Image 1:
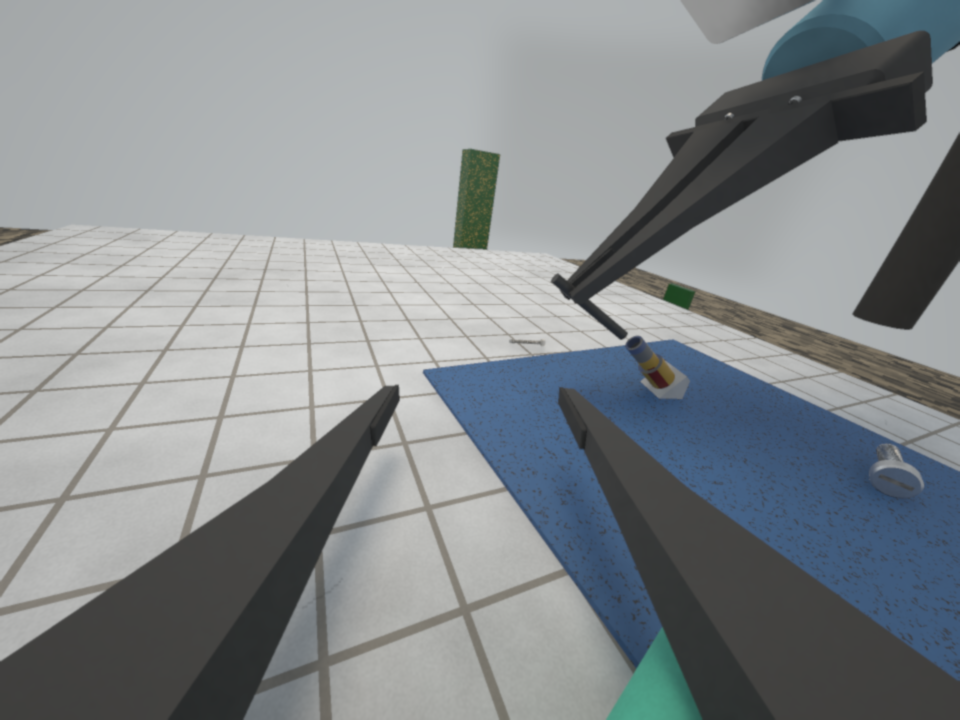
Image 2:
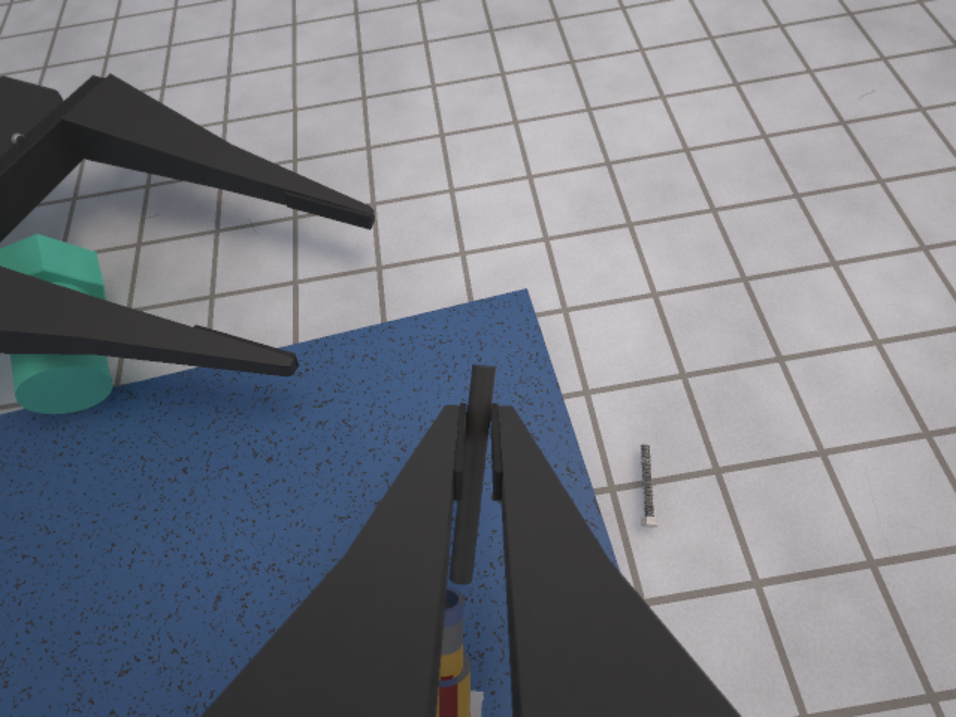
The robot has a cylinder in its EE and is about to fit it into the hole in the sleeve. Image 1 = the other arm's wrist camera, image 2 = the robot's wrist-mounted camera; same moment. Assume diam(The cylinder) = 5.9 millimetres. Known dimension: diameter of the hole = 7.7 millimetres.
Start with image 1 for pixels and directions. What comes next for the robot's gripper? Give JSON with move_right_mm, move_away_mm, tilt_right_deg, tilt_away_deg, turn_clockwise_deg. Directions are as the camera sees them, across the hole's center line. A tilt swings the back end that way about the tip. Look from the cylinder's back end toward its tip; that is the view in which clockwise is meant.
{"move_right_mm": 2.0, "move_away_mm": -3.9, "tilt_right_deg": 9, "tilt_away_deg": -3, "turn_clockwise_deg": 0}
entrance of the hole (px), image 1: (633, 342)
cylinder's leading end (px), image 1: (623, 335)
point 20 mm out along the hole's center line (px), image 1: (615, 319)
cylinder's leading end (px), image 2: (460, 579)
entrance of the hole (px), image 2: (443, 599)
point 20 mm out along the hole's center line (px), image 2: (443, 526)
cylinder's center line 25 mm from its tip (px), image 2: (471, 481)
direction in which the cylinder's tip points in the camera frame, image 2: [-0.11, 0.99, 0.08]
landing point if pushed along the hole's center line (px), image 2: (460, 597)
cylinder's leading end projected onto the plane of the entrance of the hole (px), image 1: (627, 341)
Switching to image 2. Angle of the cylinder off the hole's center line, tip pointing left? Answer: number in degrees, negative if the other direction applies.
6
